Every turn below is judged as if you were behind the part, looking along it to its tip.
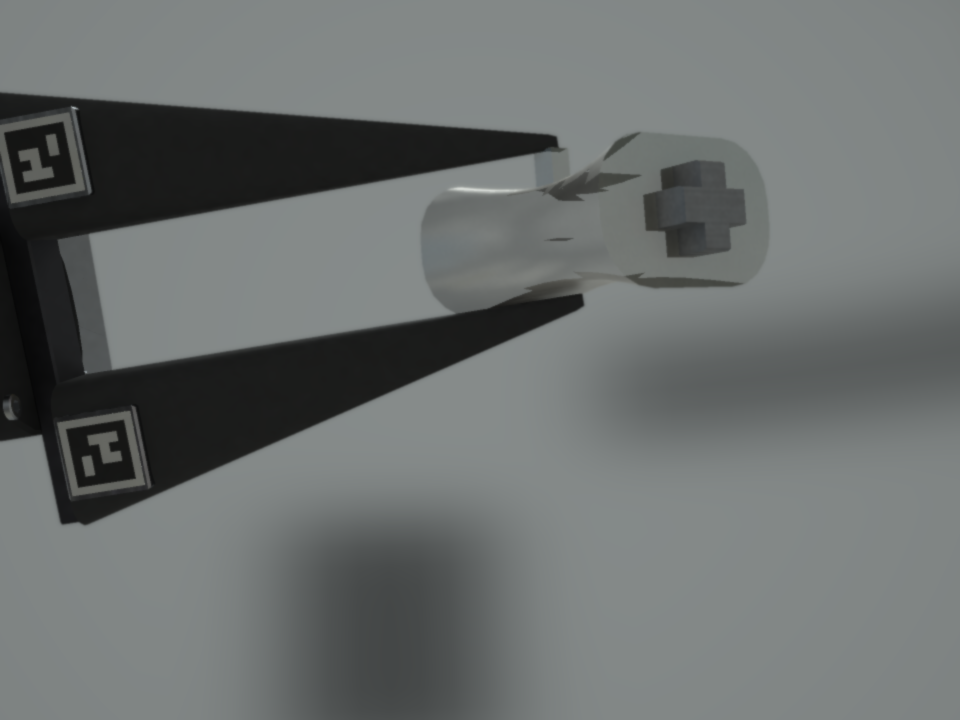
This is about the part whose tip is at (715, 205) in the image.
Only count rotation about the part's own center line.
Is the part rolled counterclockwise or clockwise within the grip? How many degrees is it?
counterclockwise, 9 deg

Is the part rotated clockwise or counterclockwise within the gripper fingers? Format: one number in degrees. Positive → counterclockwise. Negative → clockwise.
9
